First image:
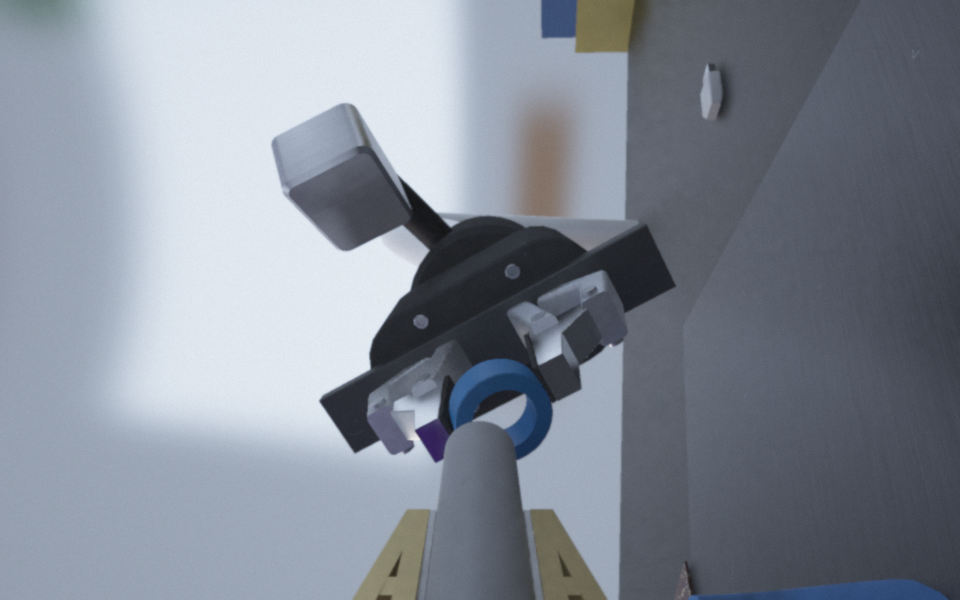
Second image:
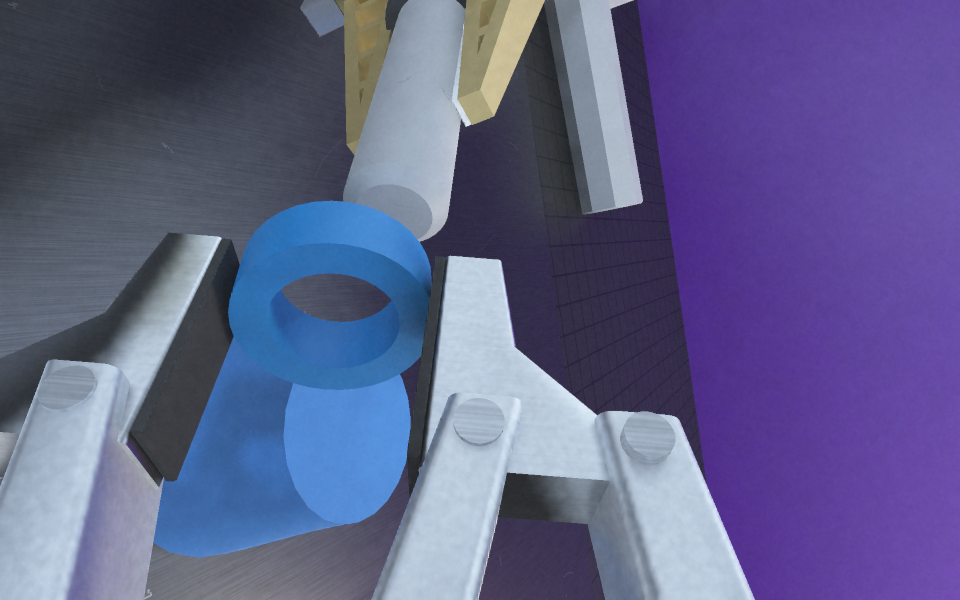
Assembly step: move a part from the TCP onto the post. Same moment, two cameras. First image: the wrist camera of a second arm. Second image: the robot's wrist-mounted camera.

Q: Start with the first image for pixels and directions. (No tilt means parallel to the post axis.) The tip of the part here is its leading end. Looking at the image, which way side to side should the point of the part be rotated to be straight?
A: Left
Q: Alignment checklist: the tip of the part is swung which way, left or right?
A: right
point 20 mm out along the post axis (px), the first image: (480, 406)
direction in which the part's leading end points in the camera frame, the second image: [-0.10, -0.66, 0.74]
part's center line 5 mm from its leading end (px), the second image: (336, 304)
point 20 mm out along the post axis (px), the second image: (368, 331)
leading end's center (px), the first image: (504, 420)
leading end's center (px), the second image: (338, 278)
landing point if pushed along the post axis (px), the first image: (507, 443)
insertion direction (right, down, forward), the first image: [0.00, 0.23, -0.97]
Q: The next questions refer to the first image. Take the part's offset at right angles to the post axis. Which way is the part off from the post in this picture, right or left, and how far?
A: Right, 6 mm
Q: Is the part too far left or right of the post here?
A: right
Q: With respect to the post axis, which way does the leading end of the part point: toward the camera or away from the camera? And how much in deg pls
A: away, 3 degrees
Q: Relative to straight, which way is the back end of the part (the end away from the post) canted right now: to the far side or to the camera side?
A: Camera side
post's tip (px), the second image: (393, 215)
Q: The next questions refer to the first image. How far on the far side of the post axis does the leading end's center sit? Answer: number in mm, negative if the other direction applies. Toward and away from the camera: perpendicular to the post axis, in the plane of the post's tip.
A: -1
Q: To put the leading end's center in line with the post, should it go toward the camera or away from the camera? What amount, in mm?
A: away, 1 mm
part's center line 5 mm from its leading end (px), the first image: (499, 409)
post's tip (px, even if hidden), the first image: (480, 448)
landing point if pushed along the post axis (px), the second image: (354, 222)
